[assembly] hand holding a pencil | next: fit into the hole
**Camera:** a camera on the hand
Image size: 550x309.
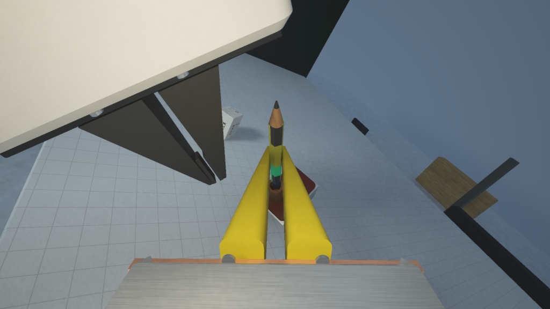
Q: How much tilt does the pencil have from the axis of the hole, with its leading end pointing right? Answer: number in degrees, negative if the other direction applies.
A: -2
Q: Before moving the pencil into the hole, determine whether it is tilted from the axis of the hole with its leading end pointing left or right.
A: Left
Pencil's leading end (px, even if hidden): (276, 184)
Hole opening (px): (275, 185)
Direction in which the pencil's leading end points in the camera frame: [0.00, 0.43, 0.90]
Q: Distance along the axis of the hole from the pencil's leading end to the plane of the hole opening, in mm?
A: Unclear from this far: roughly 0 to 15 mm. A closer look would help.
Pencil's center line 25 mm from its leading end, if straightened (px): (275, 176)
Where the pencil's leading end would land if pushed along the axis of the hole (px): (276, 184)
